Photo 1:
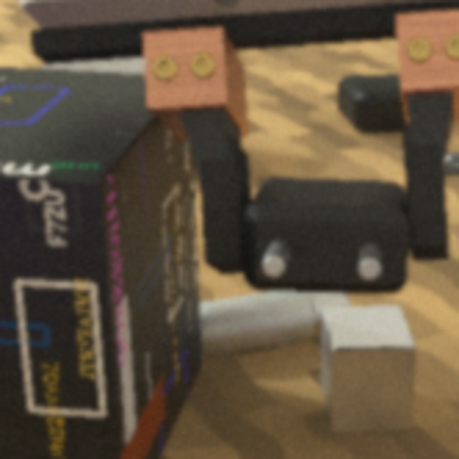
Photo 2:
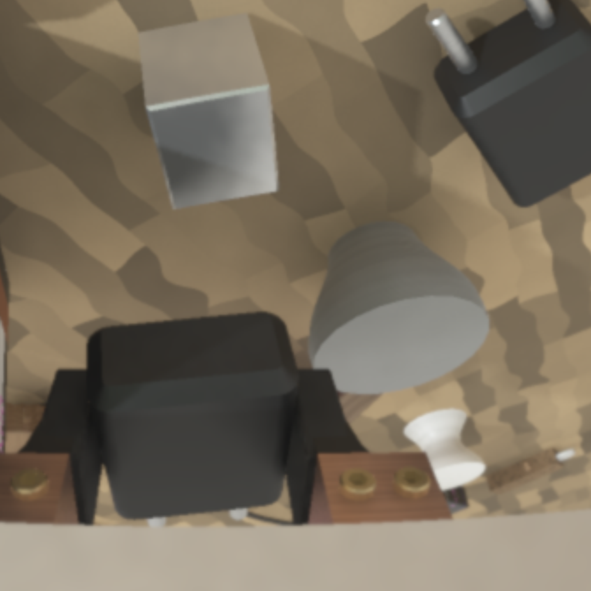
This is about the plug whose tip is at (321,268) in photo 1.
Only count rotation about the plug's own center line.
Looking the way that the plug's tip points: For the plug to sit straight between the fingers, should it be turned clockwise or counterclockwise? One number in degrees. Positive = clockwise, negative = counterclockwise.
6
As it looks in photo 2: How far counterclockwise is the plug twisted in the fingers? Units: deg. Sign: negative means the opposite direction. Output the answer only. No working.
6
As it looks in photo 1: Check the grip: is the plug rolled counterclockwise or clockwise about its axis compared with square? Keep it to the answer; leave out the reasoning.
Clockwise
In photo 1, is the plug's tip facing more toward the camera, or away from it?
Toward
